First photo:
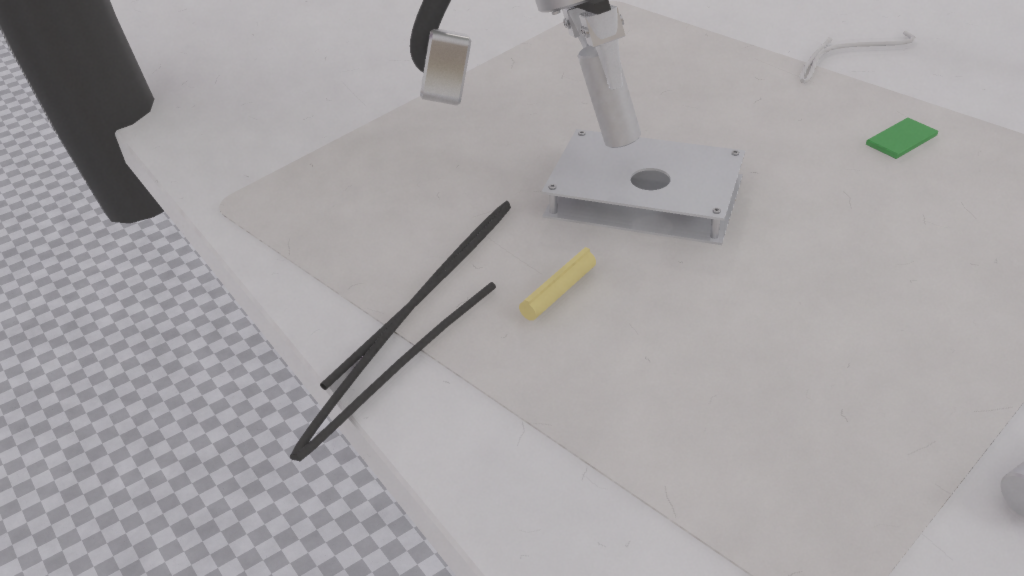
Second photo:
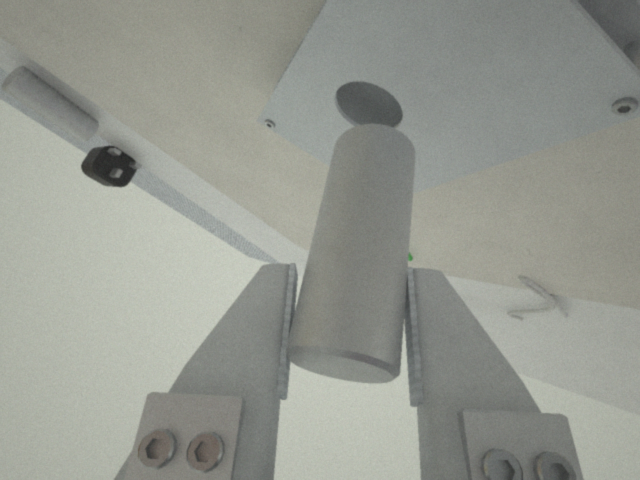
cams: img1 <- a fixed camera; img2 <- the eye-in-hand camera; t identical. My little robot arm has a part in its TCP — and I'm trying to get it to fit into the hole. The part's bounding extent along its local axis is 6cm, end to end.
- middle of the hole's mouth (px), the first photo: (650, 178)
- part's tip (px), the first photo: (623, 139)
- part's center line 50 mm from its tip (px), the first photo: (600, 63)
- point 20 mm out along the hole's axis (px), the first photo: (651, 151)
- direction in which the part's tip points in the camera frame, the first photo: [0.32, 0.82, 0.48]
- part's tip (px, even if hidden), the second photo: (374, 153)
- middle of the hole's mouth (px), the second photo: (367, 109)
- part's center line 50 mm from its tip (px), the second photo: (347, 323)
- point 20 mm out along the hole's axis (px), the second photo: (347, 156)
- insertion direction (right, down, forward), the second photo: [0.38, -0.89, 0.26]
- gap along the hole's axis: 25.0 mm
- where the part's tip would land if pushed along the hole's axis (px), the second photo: (402, 85)
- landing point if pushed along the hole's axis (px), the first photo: (622, 174)

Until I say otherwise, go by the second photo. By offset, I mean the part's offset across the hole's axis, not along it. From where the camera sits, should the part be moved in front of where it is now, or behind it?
behind

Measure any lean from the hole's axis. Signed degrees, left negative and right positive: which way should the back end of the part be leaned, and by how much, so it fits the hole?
-9°

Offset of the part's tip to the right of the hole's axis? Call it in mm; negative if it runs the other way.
7.2

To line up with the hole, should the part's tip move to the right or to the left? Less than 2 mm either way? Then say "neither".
left

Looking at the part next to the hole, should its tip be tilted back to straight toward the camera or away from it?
Its tip should be tilted back toward the camera.
